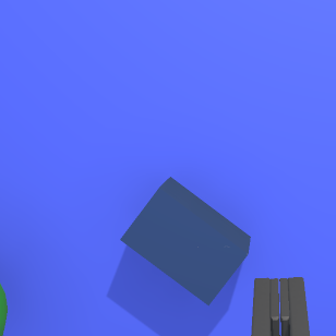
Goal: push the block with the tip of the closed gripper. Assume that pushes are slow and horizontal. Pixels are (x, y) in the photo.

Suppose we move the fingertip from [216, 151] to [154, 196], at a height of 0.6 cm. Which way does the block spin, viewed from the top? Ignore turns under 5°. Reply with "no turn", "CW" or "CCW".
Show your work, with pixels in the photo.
In the photo, it goes mostly left.
The center of mass is at [188, 238]. Projected to the push's height, it's at [190, 234].
The push's line passes above the center of mass.
Pushing left, above the center of mass, turns it counterclockwise.
Answer: CCW
